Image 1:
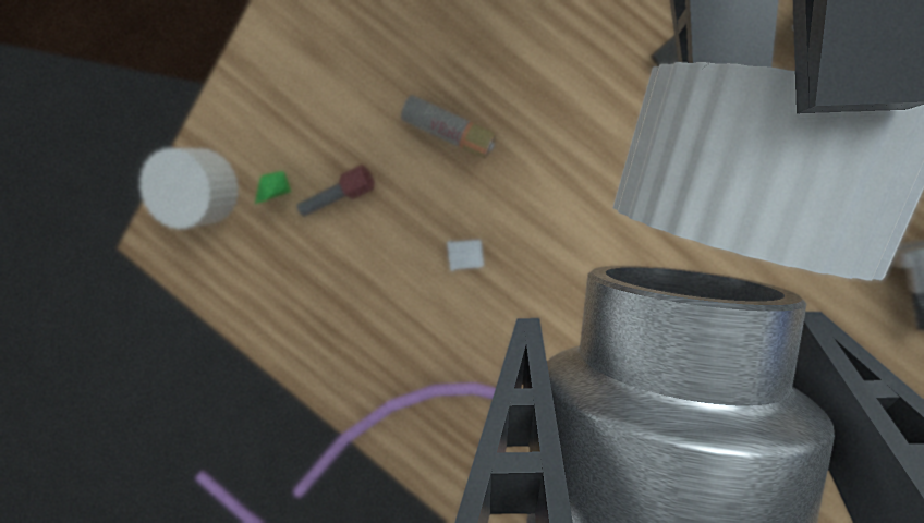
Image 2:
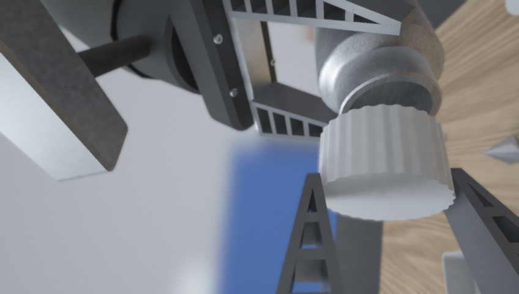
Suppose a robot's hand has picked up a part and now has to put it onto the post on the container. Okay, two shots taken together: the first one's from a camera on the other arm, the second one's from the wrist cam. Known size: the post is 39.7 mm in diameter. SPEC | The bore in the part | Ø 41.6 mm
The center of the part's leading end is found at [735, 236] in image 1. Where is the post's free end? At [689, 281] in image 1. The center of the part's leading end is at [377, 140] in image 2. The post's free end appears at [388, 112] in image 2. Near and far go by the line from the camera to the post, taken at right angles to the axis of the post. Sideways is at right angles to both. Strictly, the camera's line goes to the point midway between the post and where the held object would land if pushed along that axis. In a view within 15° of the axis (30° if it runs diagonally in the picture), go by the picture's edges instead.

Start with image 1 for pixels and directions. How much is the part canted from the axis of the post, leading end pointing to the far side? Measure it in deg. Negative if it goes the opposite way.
3
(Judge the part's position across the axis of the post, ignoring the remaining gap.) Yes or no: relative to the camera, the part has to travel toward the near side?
No
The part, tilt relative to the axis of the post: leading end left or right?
left
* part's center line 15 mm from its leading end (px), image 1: [764, 155]
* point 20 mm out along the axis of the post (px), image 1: [704, 180]
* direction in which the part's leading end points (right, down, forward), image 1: [-0.20, 0.94, 0.27]
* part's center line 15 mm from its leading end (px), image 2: [379, 173]
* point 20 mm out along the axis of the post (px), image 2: [400, 151]
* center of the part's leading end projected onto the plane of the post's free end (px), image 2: [373, 122]
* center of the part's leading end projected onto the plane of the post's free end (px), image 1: [727, 289]
